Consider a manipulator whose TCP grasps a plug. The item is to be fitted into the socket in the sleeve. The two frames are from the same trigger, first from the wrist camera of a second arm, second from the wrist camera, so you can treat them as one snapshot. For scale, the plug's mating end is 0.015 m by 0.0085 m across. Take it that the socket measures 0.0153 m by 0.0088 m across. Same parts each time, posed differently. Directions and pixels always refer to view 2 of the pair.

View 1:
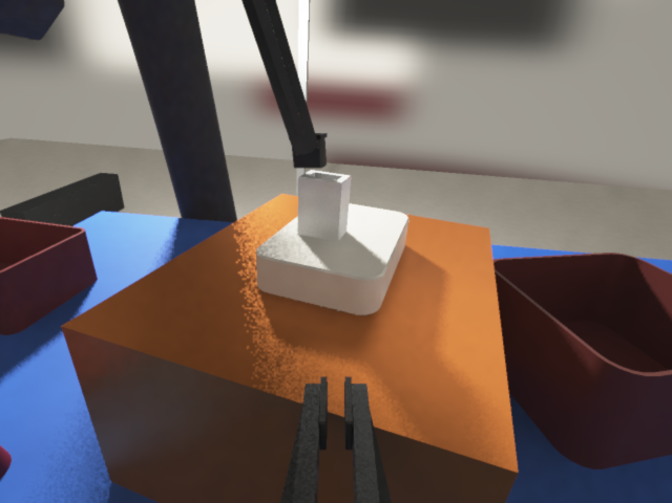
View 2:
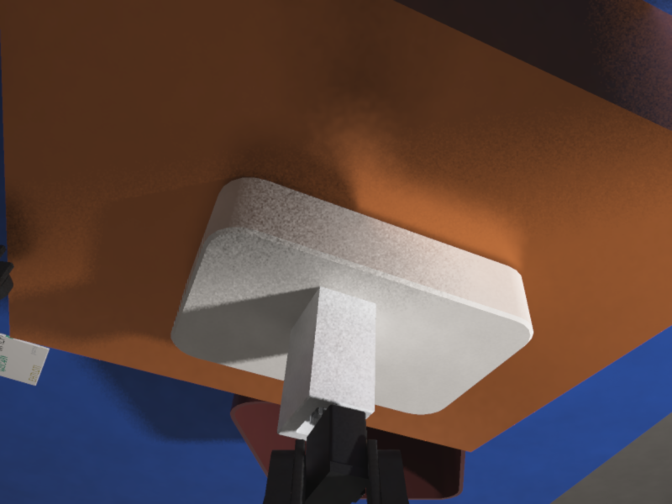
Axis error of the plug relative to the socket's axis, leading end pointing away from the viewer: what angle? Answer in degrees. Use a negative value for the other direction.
7
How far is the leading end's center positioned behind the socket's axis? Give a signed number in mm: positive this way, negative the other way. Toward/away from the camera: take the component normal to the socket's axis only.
-7.7
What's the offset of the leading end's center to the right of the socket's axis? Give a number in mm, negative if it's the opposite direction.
2.7
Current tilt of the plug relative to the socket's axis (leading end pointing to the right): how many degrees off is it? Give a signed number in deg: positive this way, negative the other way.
-3
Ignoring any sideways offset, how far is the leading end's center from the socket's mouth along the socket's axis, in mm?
3.6 mm

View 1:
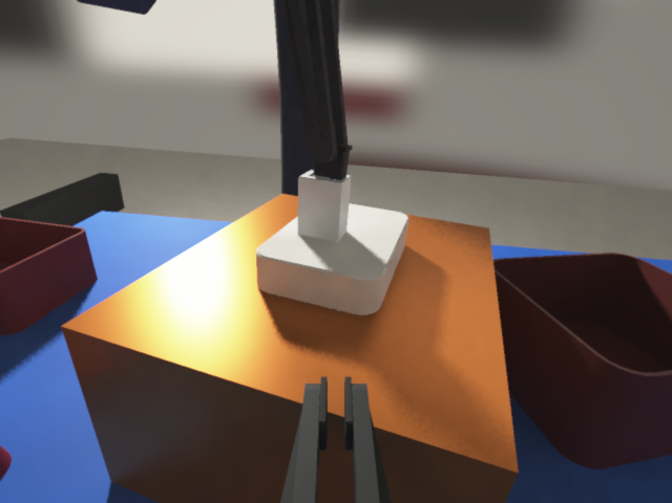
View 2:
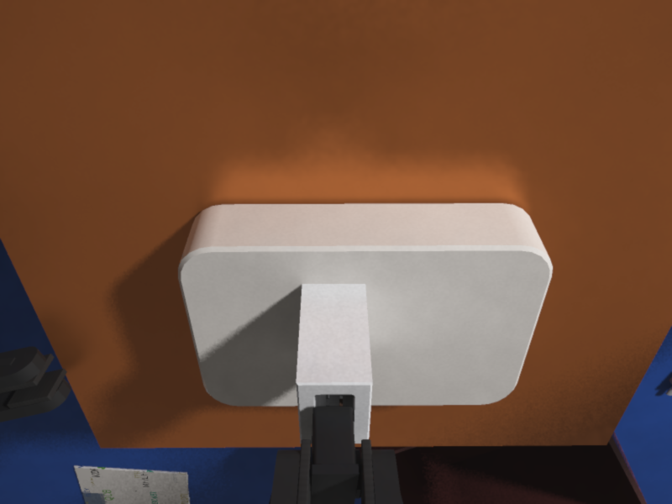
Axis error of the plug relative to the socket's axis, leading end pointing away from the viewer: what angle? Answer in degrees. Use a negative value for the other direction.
-2
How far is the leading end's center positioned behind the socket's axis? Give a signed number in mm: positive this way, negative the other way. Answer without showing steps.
2.5
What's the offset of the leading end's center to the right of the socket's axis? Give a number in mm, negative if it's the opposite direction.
-0.7
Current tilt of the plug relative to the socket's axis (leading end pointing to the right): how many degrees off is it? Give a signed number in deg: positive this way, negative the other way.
-2
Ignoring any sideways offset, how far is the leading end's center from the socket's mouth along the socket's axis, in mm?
0.5 mm
